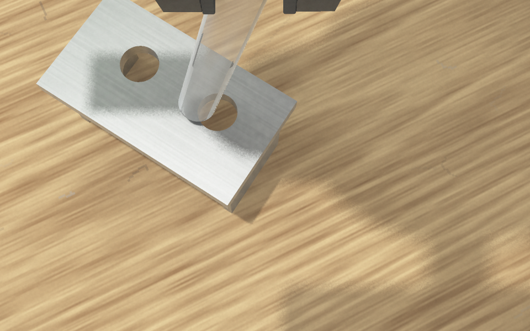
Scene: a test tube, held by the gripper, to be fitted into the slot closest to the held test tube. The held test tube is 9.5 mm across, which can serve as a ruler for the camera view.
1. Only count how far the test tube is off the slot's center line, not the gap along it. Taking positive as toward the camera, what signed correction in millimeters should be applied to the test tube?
+1.7 mm

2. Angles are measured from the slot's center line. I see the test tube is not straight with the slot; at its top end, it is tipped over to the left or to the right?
It is tipped to the right.

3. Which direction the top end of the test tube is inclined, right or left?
It is inclined to the right.

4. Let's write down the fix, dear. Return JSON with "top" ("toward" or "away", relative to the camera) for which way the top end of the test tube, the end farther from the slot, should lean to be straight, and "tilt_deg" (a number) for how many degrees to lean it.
{"top": "away", "tilt_deg": 2.4}

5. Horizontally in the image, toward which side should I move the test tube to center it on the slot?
The right.

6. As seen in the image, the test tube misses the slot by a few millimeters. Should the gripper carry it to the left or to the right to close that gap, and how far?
To the right, 4.8 mm

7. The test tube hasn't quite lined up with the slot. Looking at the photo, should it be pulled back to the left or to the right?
It should be pulled back to the right.
